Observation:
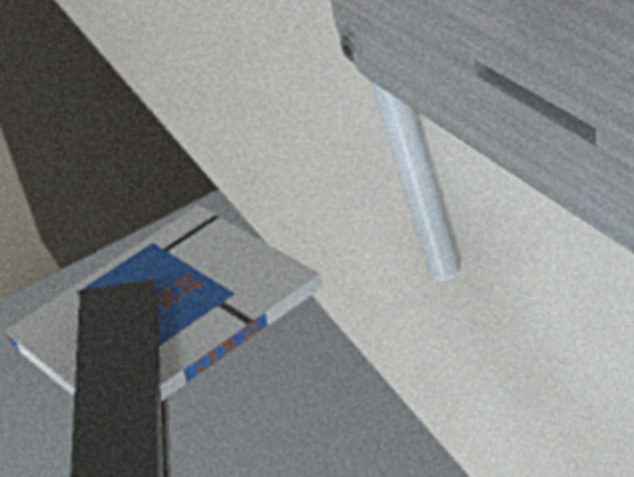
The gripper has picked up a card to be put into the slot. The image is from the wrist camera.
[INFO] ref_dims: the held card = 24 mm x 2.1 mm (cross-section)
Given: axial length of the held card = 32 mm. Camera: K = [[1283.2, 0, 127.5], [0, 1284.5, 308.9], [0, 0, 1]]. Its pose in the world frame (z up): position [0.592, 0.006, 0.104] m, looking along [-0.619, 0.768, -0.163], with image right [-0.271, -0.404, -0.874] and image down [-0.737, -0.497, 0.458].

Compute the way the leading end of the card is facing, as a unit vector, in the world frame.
[-0.03, 0.20, -0.98]

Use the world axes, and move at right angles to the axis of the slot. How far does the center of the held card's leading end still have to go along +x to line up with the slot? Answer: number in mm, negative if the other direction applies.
0.5

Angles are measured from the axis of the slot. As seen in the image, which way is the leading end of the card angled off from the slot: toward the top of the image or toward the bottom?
top

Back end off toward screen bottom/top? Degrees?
Toward screen bottom, 6°

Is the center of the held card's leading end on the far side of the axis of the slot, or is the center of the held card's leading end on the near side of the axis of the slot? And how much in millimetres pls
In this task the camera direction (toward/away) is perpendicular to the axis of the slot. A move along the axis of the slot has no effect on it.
far side, 0.9 mm

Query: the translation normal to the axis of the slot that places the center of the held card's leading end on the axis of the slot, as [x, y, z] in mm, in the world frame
[0.5, -0.8, 0.0]

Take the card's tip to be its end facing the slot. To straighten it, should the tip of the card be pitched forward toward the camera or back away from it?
The tip should be pitched forward toward the camera.

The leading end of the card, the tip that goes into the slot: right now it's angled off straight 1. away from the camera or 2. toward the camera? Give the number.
1
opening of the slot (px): (532, 100)
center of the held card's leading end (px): (258, 243)
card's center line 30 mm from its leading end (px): (71, 370)
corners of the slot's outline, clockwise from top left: (473, 58), (595, 128), (596, 146), (476, 76)
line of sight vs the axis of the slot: 61°
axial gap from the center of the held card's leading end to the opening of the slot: 42.0 mm
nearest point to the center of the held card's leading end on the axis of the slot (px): (260, 243)
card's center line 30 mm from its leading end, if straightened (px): (51, 352)
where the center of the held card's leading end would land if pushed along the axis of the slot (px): (528, 101)
